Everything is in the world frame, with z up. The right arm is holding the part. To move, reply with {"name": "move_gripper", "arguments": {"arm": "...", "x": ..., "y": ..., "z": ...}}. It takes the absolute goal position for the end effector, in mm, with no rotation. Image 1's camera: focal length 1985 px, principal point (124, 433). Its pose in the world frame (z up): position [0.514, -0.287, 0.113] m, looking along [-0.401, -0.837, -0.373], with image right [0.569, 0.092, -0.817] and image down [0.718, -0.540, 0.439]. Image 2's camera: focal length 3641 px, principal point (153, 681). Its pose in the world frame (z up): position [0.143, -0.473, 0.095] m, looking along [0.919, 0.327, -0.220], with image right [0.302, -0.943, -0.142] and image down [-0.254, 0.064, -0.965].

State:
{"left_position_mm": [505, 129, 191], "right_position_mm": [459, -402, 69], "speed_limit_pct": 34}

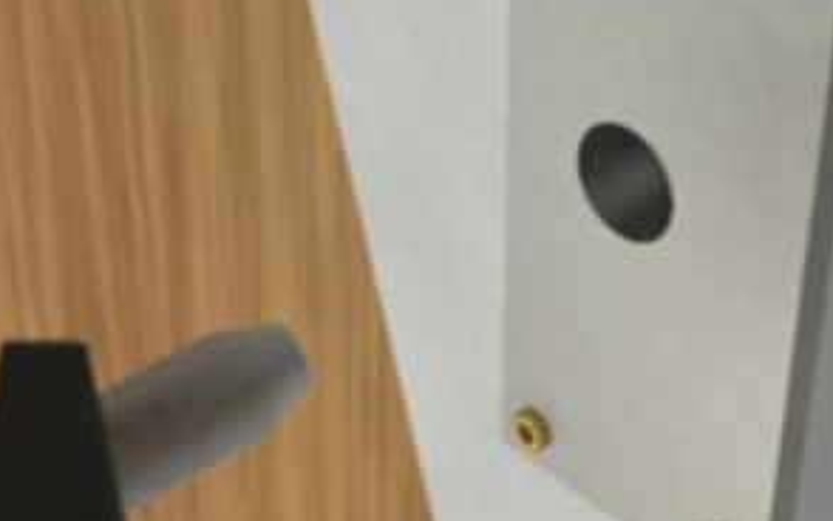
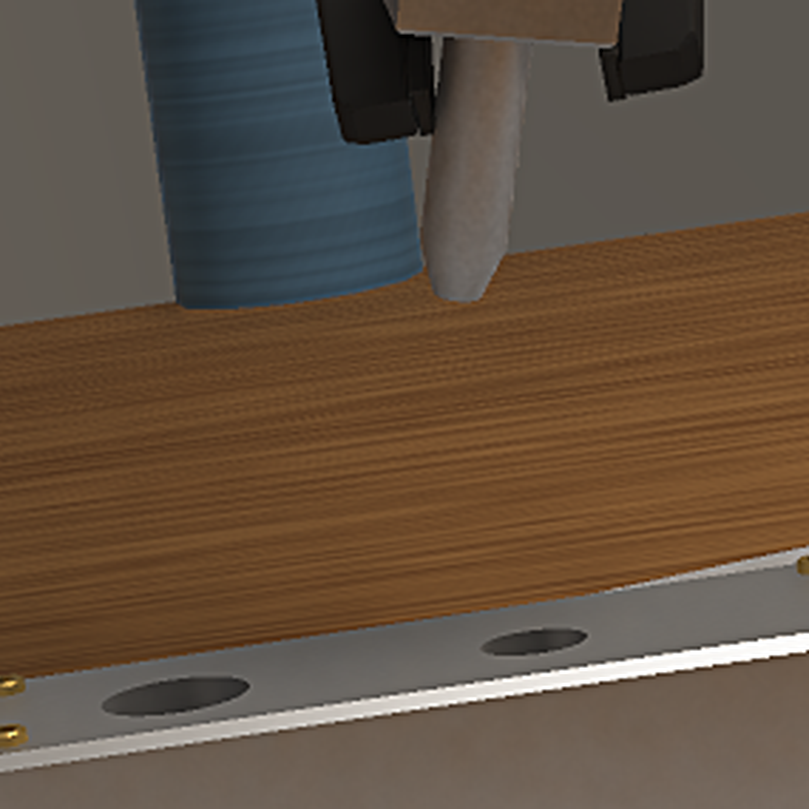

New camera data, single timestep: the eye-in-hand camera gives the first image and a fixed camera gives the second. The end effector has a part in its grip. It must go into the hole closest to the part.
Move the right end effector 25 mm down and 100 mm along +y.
{"name": "move_gripper", "arguments": {"arm": "right", "x": 459, "y": -302, "z": 44}}
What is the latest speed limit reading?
34%
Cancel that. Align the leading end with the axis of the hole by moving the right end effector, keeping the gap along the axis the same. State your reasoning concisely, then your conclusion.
Now at [459, -402, 69]
Move by [-1, -3, 0]
x: 459 - 1 = 458
y: -402 - 3 = -405
z: 69 + 0 = 69
=> {"name": "move_gripper", "arguments": {"arm": "right", "x": 458, "y": -405, "z": 69}}
